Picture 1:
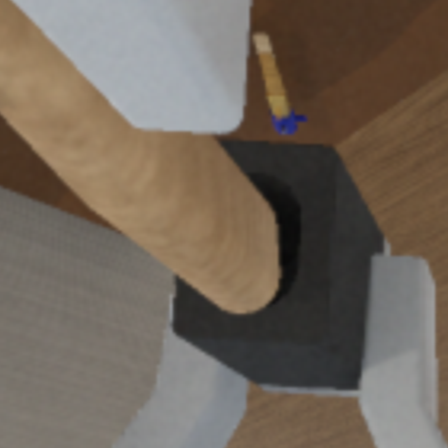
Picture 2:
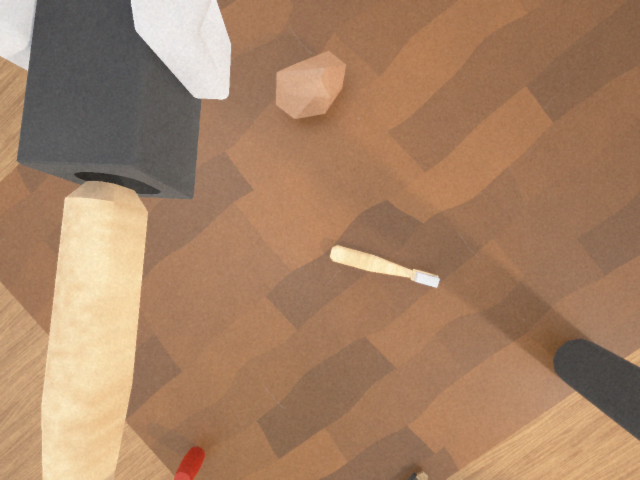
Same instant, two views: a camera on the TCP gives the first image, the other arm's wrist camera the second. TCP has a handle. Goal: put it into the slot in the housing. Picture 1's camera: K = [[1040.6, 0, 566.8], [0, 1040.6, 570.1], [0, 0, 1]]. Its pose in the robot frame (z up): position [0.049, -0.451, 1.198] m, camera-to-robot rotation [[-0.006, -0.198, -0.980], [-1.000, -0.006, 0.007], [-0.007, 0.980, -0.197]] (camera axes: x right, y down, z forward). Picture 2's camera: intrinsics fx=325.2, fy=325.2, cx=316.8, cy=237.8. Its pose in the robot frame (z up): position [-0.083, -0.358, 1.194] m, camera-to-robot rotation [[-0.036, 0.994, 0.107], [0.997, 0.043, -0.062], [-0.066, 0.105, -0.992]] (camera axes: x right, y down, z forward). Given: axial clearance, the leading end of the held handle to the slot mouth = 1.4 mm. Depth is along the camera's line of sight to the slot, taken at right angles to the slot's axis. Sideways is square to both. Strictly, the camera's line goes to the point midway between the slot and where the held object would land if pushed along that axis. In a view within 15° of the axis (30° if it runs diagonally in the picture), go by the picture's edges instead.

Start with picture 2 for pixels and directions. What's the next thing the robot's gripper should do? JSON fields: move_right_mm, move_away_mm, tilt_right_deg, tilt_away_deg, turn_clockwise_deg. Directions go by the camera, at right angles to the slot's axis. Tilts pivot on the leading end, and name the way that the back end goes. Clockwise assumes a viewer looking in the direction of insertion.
{"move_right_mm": 1.7, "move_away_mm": 2.8, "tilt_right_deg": 0, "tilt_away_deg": 0, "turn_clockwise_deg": 8}
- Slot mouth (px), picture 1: (254, 240)
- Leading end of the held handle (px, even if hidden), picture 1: (249, 260)
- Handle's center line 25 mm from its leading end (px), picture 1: (181, 194)
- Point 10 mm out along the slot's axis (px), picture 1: (230, 215)
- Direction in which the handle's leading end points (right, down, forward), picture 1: [0.01, 0.01, 1.00]
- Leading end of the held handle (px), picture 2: (111, 187)
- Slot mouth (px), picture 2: (121, 184)
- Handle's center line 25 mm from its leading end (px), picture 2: (99, 307)
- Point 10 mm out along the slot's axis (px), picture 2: (116, 229)
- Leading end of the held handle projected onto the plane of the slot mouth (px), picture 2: (112, 180)
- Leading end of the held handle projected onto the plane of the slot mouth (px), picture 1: (252, 263)
